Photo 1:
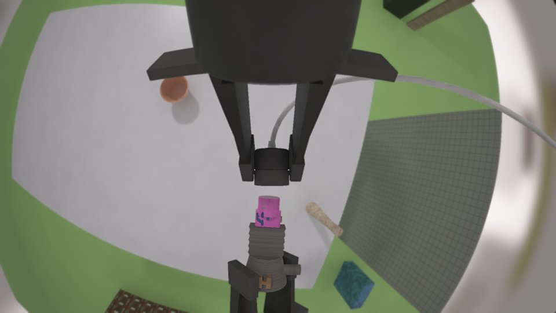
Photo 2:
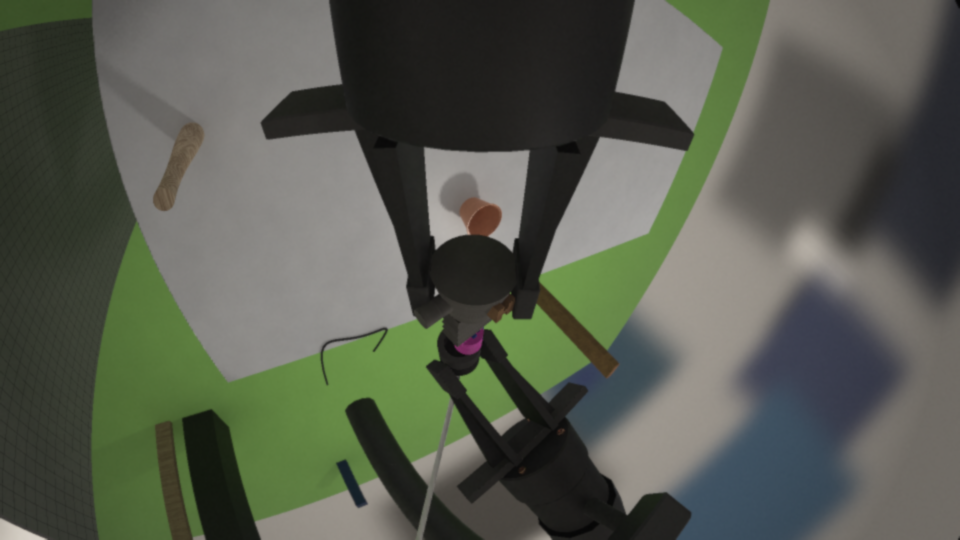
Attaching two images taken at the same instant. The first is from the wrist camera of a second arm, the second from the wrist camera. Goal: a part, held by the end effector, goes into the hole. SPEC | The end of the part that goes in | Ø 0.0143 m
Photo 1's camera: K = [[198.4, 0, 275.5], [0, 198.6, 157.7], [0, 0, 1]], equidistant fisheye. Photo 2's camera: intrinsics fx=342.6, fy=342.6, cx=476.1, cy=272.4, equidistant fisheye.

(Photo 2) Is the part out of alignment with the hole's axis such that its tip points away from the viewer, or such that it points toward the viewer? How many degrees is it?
Toward, 3.4°
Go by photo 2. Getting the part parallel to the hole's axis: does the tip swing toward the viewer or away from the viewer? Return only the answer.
Away
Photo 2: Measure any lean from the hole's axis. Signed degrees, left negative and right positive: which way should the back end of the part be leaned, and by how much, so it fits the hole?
-1.7°
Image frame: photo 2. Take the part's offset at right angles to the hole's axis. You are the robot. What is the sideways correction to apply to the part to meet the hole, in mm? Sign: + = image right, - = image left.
-5 mm
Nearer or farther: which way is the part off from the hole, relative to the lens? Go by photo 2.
Nearer
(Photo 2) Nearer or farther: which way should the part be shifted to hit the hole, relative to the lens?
Farther
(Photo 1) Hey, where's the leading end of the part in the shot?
(269, 197)
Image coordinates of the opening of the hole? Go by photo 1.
(271, 185)
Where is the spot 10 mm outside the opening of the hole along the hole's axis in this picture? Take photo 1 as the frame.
(271, 199)
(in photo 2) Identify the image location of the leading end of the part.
(467, 342)
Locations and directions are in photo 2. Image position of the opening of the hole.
(459, 342)
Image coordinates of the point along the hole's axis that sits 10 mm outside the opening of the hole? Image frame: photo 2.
(458, 335)
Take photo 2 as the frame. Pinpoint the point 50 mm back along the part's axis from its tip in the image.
(472, 287)
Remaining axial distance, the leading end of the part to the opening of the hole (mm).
8 mm
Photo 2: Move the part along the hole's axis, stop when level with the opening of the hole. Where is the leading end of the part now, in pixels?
(467, 347)
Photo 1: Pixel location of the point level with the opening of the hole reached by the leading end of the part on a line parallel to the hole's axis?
(269, 185)
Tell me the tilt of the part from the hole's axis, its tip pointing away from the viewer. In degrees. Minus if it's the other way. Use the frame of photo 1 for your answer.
-1.5
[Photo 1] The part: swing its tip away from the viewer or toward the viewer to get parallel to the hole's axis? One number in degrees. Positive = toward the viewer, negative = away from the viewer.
-1.5
